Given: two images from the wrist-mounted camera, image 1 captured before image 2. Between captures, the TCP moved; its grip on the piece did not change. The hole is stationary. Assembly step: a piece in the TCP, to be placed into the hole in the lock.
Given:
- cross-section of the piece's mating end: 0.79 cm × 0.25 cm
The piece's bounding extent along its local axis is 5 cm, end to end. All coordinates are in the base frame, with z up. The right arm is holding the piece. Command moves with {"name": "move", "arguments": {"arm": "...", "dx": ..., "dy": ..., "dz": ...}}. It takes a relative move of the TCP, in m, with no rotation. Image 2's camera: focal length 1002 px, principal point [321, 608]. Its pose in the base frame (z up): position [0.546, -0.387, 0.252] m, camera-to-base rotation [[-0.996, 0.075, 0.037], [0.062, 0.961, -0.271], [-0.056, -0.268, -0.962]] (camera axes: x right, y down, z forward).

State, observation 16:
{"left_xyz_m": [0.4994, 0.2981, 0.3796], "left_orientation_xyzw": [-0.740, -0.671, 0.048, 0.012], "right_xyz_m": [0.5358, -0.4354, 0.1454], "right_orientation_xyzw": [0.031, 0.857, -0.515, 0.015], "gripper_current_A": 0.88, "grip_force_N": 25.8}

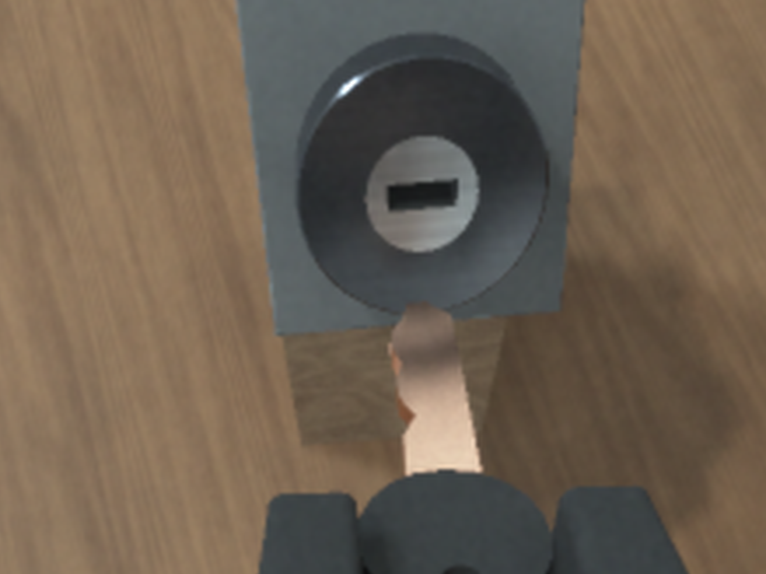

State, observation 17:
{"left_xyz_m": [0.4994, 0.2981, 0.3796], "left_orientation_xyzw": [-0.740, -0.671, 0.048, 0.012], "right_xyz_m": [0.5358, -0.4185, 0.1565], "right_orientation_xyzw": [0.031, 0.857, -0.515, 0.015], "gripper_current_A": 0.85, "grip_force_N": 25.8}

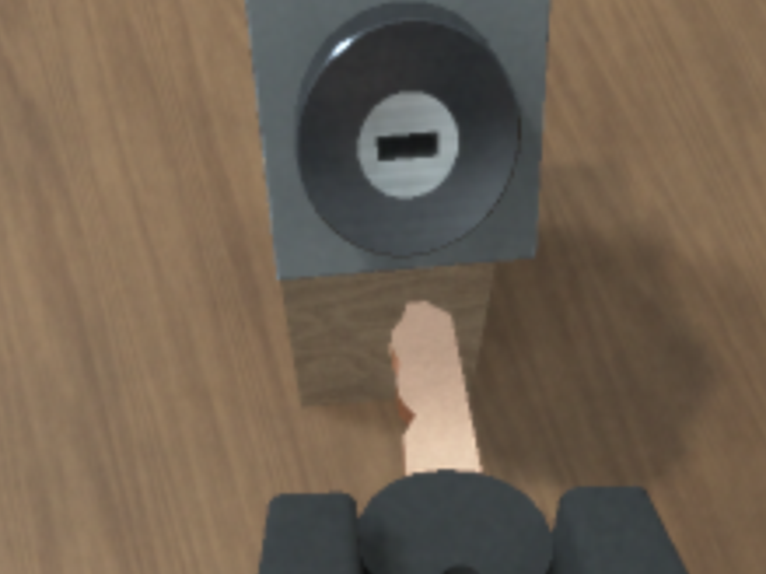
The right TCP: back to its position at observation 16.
{"name": "move", "arguments": {"arm": "right", "dx": 0.0000, "dy": -0.0169, "dz": -0.0111}}
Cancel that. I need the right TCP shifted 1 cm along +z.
{"name": "move", "arguments": {"arm": "right", "dx": 0.0000, "dy": 0.0000, "dz": 0.0100}}
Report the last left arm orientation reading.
[-0.740, -0.671, 0.048, 0.012]
